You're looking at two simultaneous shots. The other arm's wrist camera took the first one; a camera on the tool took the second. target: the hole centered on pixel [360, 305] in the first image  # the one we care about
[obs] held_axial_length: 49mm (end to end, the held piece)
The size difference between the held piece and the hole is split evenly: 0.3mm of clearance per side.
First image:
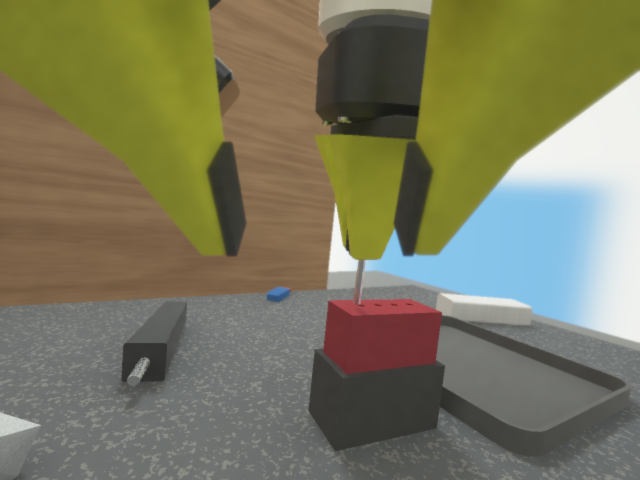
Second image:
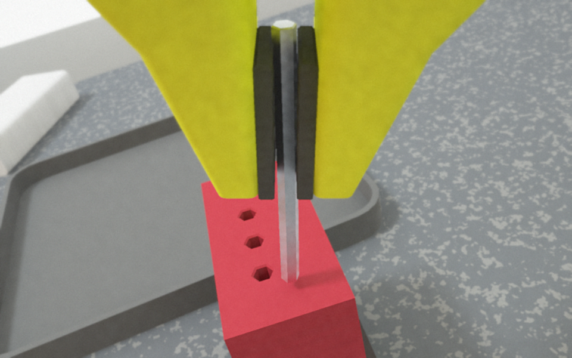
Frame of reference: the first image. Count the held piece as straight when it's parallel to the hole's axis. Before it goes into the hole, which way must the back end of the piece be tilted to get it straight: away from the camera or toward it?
The back end must be tilted 11° away from the camera.
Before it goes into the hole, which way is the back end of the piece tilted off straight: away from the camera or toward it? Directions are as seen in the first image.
The back end is tilted 11° toward the camera.
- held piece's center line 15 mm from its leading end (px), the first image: [360, 274]
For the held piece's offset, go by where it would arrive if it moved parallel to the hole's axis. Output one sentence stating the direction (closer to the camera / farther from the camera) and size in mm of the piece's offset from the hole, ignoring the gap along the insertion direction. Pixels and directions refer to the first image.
The piece is 7 mm closer to the camera.
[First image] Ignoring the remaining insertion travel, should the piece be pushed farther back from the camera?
Yes.
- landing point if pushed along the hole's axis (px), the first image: [355, 308]
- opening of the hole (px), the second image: [262, 272]
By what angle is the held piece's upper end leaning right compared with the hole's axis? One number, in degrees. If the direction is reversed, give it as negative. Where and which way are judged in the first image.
1
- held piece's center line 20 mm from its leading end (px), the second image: [288, 195]
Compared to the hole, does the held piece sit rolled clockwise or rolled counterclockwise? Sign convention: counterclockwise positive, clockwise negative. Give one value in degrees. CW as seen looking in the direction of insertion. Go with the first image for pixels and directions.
1
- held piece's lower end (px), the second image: [290, 277]
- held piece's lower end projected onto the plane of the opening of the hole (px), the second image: [292, 285]
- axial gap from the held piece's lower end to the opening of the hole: 0.002 m
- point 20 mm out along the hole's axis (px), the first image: [365, 265]
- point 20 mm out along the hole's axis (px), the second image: [237, 194]
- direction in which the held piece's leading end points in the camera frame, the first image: [-0.09, 0.96, 0.26]
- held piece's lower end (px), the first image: [356, 303]
